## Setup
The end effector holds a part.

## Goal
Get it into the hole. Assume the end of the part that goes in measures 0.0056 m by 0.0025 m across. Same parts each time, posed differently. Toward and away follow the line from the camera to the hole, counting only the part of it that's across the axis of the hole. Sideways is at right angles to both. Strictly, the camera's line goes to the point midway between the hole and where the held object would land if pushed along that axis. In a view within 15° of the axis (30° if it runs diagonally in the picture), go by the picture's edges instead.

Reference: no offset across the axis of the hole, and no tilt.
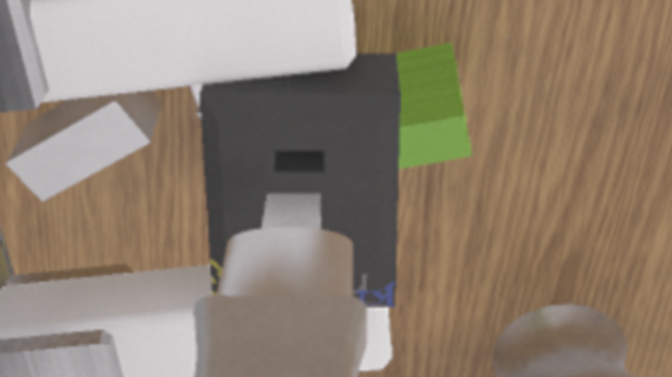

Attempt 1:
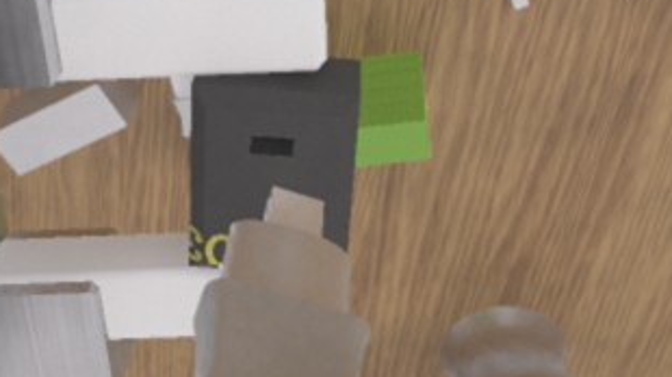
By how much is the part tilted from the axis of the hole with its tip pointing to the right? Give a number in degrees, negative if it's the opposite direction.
0.0
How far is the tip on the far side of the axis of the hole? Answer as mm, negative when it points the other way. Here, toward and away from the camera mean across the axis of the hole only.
-8
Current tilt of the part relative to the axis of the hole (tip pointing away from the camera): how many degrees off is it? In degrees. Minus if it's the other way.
0.0
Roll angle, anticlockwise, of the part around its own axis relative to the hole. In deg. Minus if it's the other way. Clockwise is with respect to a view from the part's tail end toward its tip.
-14.9
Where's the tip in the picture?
(294,203)

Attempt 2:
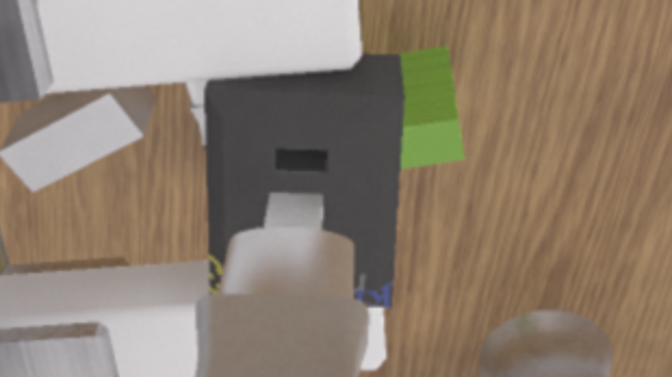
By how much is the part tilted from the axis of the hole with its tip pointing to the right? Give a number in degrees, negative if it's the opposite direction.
0.2
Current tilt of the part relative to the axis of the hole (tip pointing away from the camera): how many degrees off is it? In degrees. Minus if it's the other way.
0.0
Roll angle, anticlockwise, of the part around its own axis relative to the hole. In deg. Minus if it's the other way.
0.0
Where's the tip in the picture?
(296,203)

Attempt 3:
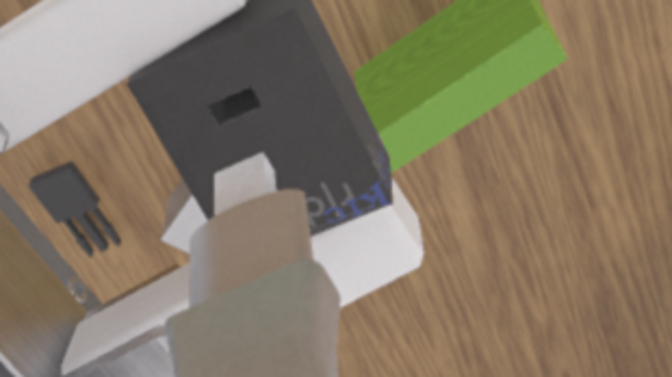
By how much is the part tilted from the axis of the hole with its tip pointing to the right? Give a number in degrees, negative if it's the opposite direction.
-8.5
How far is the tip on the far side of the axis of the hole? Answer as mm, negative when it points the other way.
-1
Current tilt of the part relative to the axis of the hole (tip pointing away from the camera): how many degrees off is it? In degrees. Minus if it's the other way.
-4.4
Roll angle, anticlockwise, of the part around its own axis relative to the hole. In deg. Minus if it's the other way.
-0.3
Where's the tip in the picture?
(244,171)

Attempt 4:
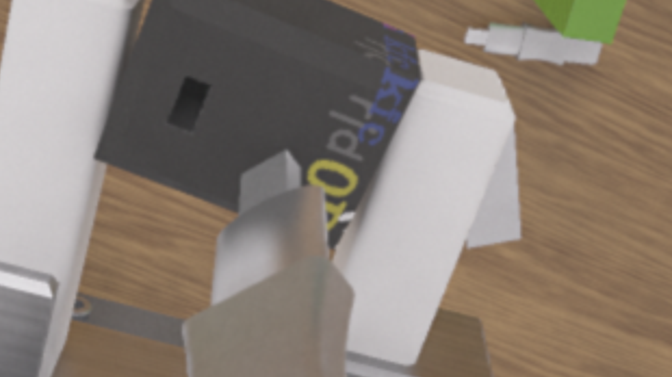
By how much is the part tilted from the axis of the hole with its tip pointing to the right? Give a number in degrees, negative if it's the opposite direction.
-5.1
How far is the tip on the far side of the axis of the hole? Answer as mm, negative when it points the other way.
3
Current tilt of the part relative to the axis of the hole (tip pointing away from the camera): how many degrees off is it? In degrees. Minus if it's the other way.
-5.4
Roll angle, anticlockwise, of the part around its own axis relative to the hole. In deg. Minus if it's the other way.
-34.8
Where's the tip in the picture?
(270,169)

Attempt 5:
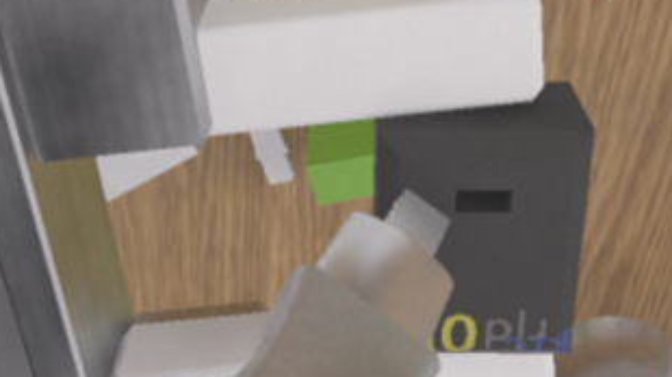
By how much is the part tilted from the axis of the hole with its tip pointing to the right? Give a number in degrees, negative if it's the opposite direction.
17.9
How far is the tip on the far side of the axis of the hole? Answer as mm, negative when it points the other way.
-2
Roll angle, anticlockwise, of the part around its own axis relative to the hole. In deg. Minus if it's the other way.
-31.3
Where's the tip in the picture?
(422,211)

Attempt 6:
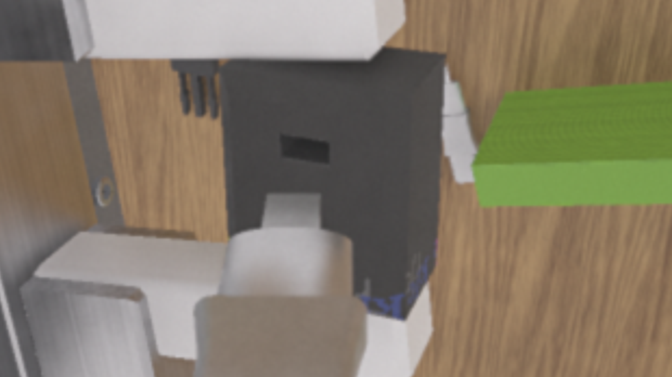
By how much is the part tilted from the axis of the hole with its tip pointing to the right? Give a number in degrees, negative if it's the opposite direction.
-16.1
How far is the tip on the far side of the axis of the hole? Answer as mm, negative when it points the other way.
1
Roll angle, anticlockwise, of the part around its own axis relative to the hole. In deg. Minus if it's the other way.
0.0
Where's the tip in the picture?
(294,203)

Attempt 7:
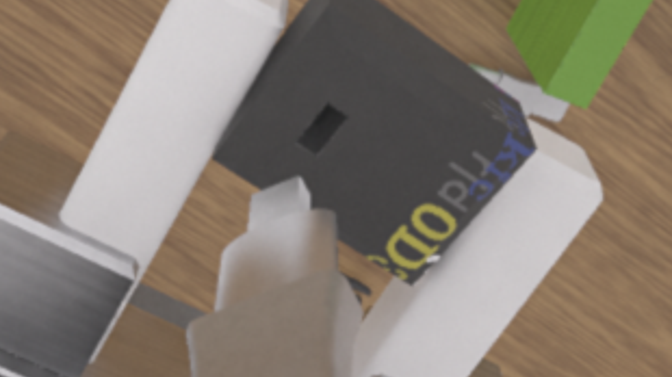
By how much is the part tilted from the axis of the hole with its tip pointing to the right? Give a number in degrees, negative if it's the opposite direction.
-2.4
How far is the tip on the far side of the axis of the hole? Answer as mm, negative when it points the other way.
5
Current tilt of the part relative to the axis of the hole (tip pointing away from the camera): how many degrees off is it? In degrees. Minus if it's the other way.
-1.6
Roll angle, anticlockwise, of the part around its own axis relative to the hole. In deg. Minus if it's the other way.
-29.8
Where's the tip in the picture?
(280,194)
